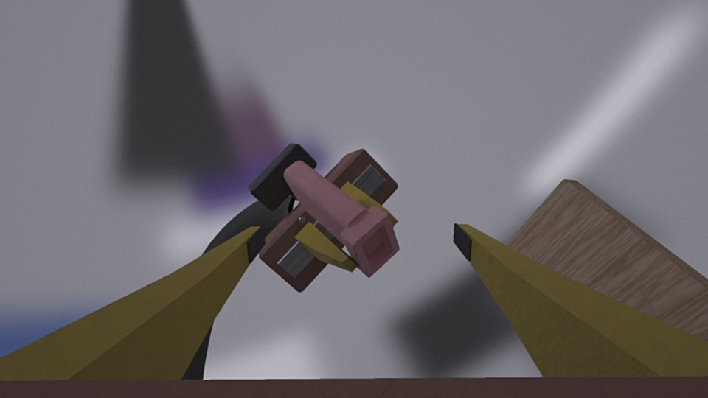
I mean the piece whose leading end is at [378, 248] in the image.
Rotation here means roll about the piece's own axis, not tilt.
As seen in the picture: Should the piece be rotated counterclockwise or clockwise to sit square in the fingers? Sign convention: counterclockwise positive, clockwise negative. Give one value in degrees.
+10

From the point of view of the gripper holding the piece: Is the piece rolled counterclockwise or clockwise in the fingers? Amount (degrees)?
10° counterclockwise
